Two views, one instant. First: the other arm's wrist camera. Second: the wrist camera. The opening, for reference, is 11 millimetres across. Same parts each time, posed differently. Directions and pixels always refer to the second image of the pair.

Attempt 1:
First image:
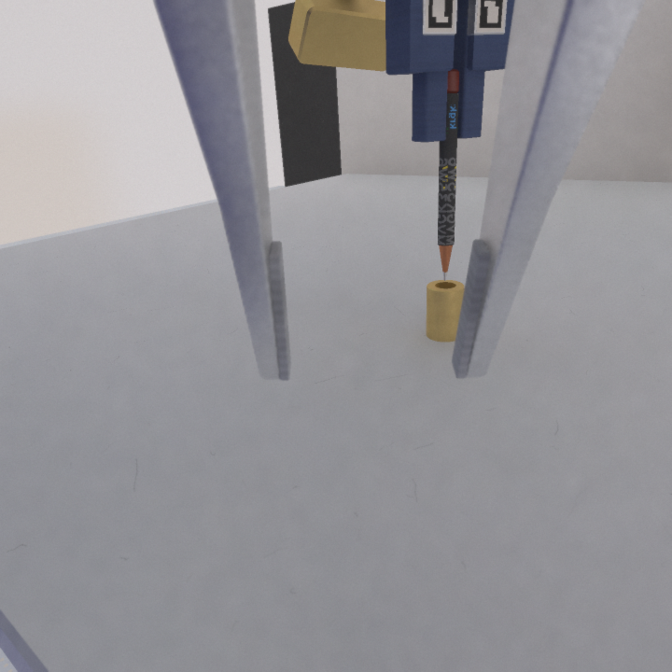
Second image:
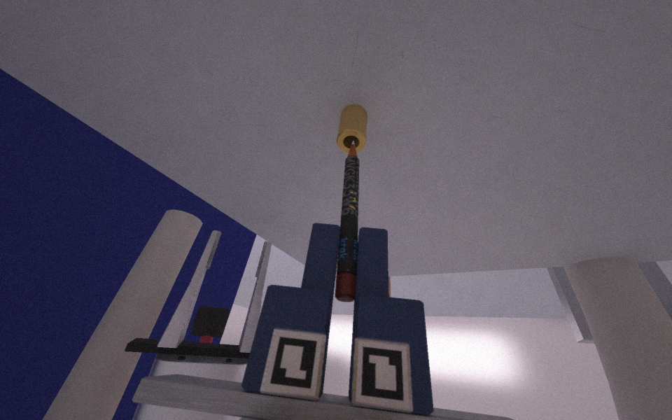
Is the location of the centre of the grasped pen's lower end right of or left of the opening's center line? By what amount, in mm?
Right, 1.3 mm
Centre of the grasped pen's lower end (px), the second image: [353, 141]

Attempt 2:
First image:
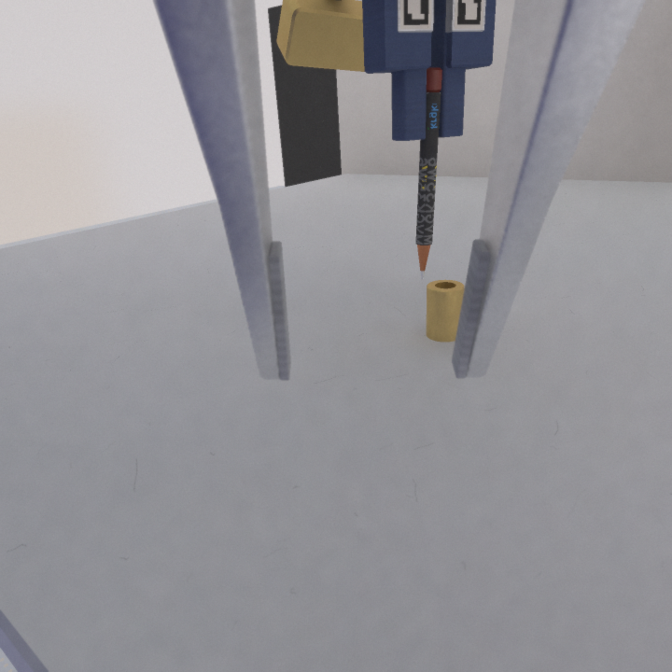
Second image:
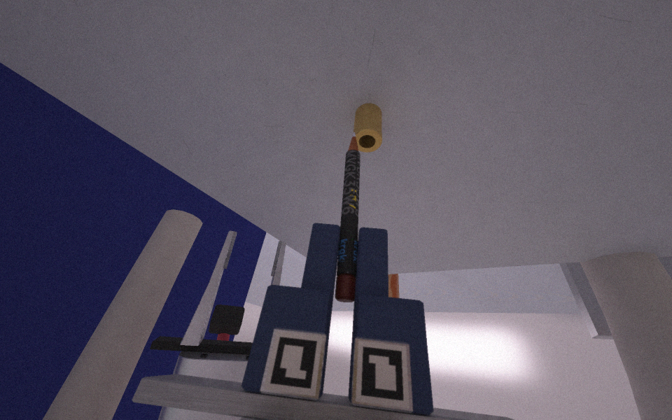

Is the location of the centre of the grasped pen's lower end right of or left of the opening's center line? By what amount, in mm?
Left, 8.7 mm
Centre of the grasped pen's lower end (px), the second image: [354, 132]

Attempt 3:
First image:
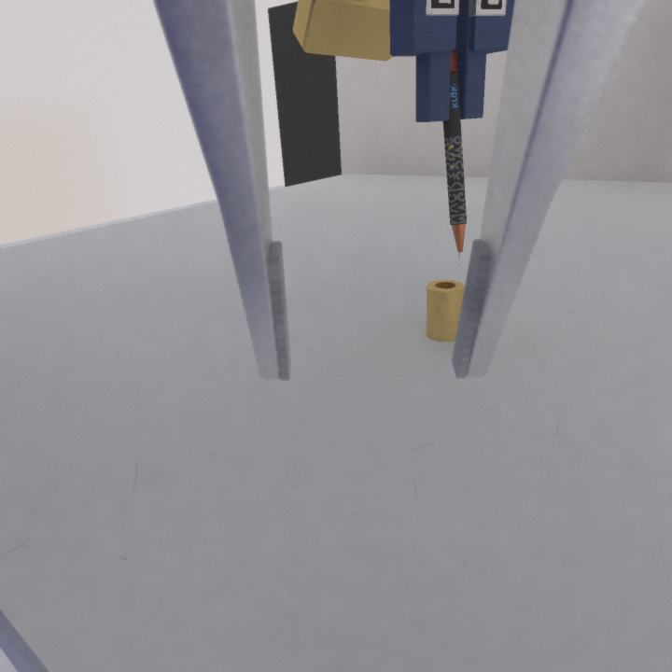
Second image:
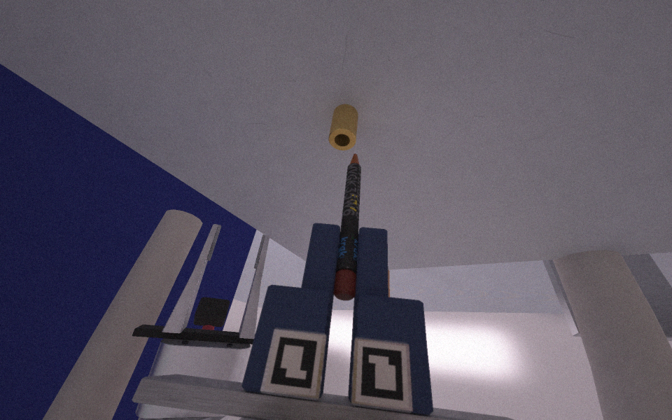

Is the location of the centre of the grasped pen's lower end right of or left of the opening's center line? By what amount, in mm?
Right, 10.1 mm
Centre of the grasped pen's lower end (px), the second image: [355, 151]

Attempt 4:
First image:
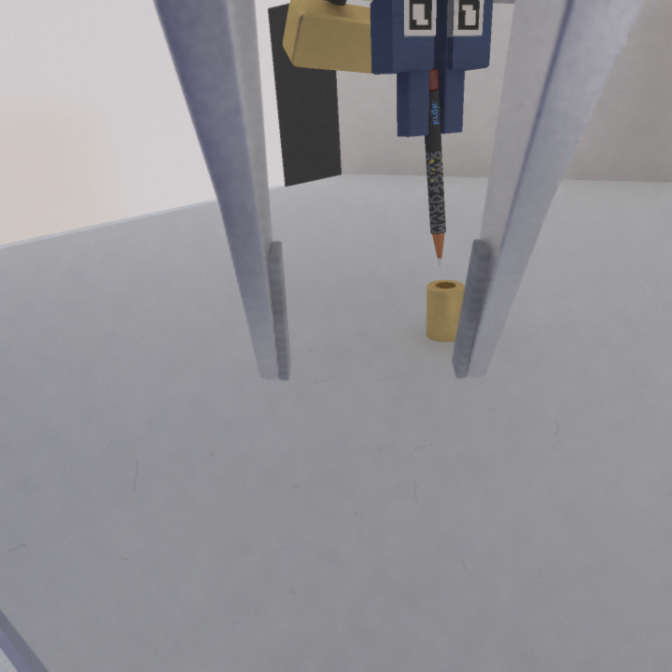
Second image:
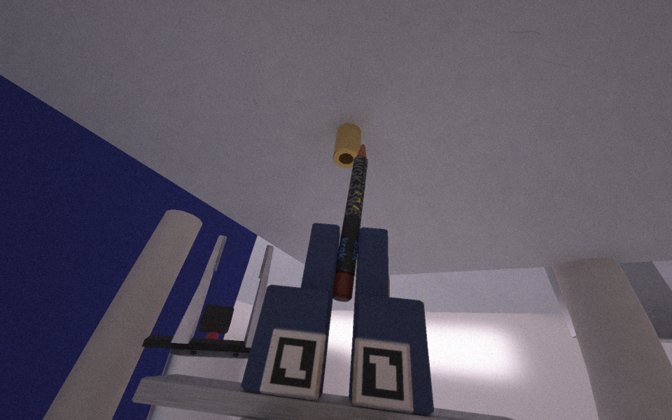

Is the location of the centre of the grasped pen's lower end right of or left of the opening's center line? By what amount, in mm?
Right, 11.0 mm
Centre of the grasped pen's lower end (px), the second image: [363, 141]

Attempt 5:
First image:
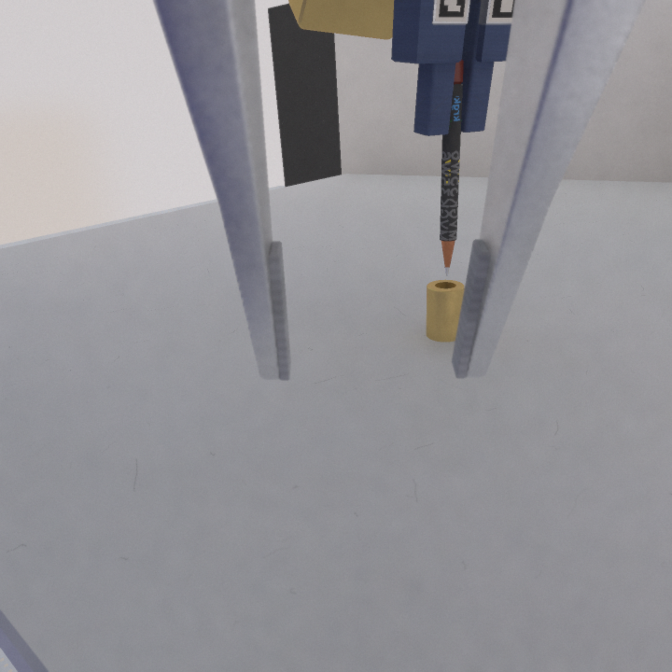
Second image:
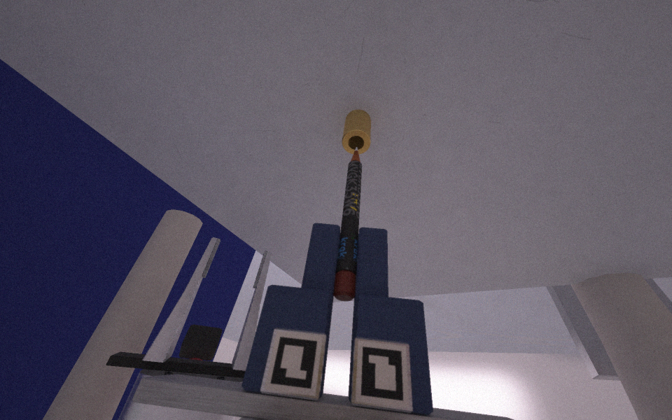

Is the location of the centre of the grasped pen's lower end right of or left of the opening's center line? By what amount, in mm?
Right, 0.7 mm
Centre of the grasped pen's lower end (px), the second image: [356, 147]

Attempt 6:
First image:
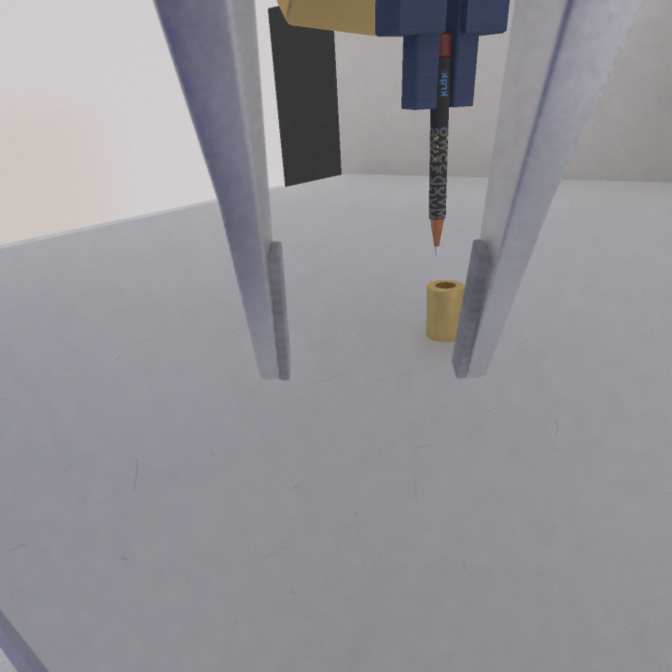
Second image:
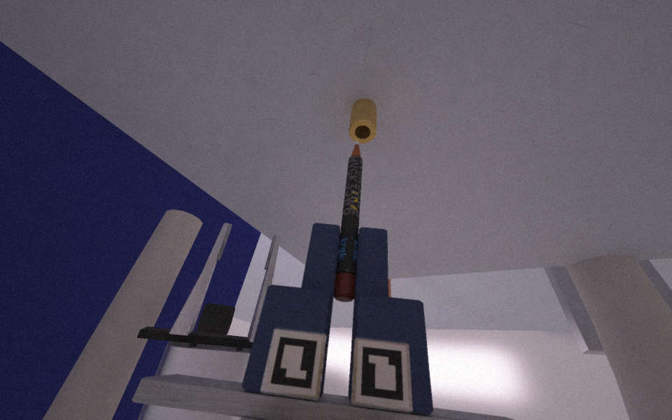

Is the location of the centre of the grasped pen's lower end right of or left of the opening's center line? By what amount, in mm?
Left, 3.1 mm
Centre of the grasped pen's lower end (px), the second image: [357, 140]
